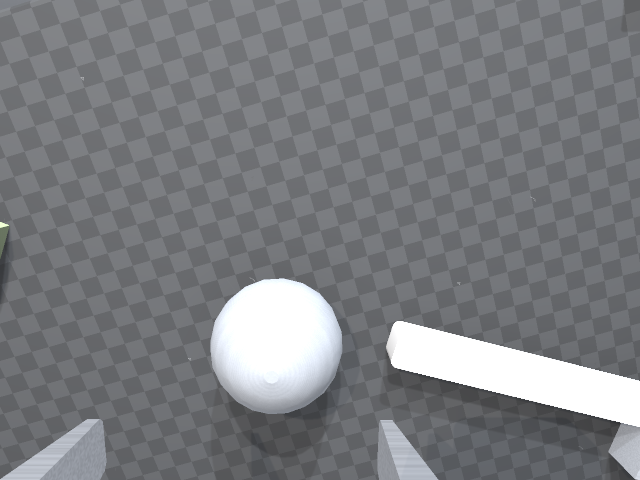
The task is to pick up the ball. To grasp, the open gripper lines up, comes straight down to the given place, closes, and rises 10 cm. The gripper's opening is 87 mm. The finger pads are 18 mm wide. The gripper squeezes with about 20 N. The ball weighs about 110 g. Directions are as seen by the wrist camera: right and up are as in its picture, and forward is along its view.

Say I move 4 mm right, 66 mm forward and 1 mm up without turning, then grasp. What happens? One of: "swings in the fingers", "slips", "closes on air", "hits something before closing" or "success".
slips
